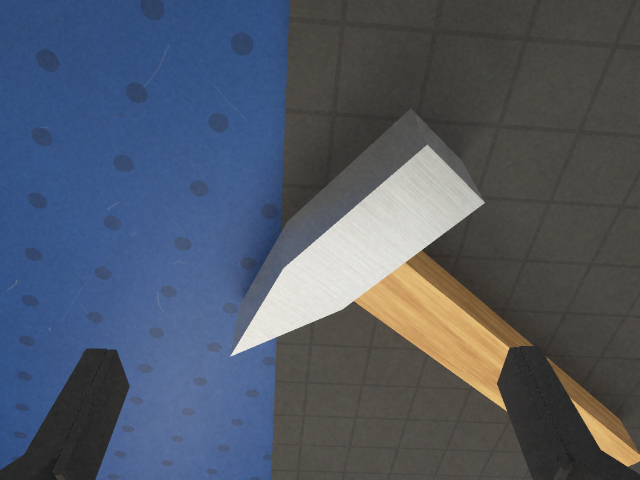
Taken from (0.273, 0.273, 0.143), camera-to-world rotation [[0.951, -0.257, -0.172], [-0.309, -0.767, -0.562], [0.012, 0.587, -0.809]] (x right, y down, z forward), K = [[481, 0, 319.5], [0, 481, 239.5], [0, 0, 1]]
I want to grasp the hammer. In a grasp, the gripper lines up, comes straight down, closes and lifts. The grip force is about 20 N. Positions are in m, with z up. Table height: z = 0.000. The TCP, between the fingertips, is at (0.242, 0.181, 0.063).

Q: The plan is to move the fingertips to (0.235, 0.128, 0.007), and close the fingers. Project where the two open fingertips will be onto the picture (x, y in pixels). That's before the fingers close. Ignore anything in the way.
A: (221, 339) and (452, 338)

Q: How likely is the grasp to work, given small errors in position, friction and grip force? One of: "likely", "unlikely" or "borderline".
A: unlikely

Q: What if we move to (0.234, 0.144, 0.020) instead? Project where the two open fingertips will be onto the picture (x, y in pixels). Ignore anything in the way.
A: (194, 339) and (451, 338)

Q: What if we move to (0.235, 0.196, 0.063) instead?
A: (62, 333) and (466, 331)

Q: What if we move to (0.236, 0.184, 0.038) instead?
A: (127, 293) and (452, 291)

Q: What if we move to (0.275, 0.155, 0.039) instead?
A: (287, 332) and (591, 330)

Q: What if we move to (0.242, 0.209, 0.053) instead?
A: (75, 257) and (476, 256)

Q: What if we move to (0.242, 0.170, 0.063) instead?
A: (146, 393) and (506, 390)

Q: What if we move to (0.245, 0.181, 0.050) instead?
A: (147, 325) and (495, 324)
